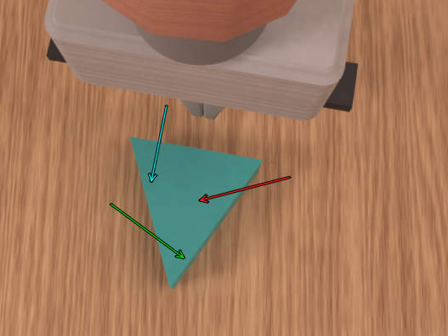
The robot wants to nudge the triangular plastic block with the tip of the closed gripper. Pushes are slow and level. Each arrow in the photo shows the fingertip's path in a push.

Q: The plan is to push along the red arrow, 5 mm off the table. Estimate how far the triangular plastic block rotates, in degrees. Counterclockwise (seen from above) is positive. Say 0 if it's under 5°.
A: 28
